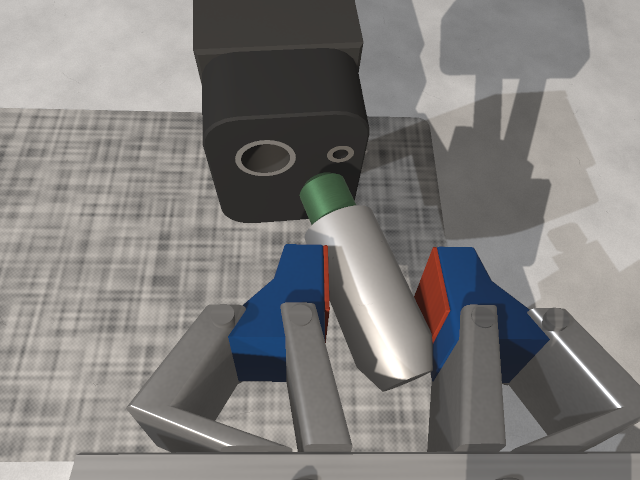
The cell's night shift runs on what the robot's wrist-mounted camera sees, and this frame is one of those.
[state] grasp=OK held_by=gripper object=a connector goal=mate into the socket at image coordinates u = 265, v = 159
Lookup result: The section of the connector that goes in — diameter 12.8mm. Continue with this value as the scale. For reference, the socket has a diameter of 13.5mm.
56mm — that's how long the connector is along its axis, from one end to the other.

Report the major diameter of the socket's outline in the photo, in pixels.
49

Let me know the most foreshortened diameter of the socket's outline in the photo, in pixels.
29

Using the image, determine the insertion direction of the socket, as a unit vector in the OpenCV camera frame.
[-0.11, -0.90, 0.43]

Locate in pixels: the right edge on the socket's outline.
[290, 156]

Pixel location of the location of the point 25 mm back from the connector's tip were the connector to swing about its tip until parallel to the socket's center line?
[330, 267]

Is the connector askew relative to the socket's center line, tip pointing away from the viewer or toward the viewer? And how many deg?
1° toward

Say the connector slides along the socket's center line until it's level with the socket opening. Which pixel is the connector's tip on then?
[316, 155]

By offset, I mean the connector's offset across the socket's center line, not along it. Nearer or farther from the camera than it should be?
farther

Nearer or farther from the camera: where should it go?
nearer

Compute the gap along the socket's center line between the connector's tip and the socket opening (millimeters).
8.8

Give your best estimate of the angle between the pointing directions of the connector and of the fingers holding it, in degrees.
24

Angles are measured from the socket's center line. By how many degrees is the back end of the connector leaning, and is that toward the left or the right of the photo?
14°, toward the right.

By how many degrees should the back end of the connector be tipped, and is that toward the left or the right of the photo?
14°, toward the left.

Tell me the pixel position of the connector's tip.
[319, 182]
